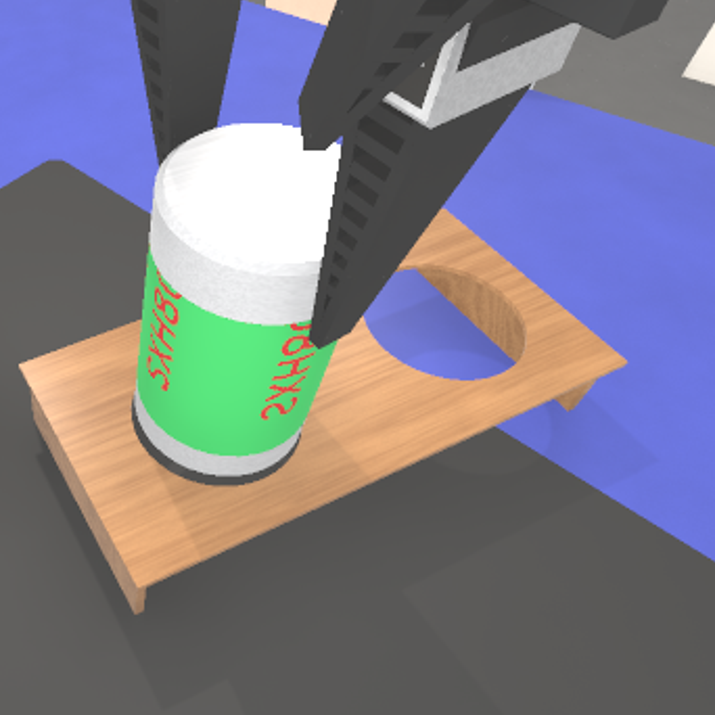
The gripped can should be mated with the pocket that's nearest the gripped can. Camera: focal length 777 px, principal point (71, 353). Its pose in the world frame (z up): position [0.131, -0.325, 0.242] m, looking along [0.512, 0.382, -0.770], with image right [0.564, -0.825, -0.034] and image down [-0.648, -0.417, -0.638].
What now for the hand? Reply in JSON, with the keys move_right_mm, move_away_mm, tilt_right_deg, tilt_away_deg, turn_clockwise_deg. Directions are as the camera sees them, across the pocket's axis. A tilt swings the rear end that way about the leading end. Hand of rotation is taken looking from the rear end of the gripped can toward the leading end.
{"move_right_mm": -0.1, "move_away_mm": -0.1, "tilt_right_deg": -2, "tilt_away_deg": 1, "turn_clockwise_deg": 0}

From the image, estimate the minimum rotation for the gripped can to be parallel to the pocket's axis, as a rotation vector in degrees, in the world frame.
[-2, 0, 0]

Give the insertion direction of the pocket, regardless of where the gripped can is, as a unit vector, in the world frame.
[0.00, 0.00, -1.00]
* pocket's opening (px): (215, 412)
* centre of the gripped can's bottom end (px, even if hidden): (217, 406)
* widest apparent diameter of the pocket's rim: 172 px
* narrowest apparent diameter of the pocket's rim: 137 px
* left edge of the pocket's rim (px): (133, 395)
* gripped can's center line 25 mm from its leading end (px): (228, 359)
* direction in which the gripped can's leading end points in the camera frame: [0.01, 0.62, 0.79]
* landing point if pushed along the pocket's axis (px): (216, 411)
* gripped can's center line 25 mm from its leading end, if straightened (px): (226, 357)
